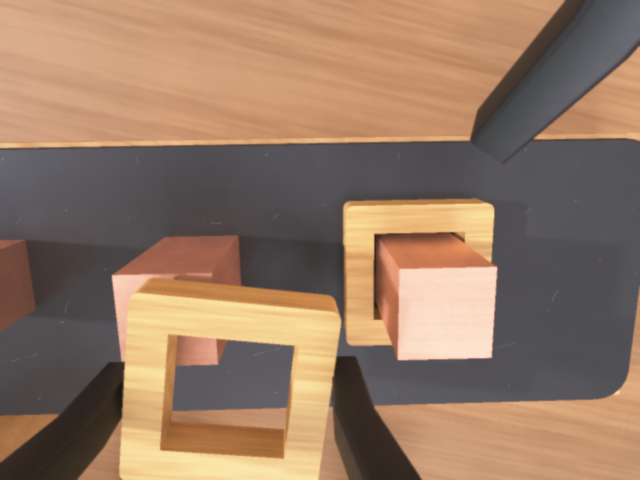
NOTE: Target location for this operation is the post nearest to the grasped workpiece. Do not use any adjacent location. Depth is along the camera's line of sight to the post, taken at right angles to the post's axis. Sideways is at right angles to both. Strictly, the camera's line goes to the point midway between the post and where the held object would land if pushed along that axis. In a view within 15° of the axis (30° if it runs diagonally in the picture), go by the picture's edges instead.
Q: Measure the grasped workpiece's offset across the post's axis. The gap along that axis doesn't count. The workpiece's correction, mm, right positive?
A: -21.7 mm
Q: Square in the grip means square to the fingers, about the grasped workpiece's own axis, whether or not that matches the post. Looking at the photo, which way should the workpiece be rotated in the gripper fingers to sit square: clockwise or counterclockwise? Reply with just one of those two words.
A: counterclockwise
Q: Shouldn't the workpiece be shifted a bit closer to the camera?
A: Yes
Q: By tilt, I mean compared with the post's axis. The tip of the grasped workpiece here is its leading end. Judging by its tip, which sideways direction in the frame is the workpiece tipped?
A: Left
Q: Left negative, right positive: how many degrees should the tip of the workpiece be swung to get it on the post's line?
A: 3°
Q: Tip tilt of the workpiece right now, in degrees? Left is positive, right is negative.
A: +3°
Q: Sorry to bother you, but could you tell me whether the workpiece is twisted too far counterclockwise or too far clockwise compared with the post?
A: Clockwise
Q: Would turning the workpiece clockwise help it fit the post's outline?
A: No.
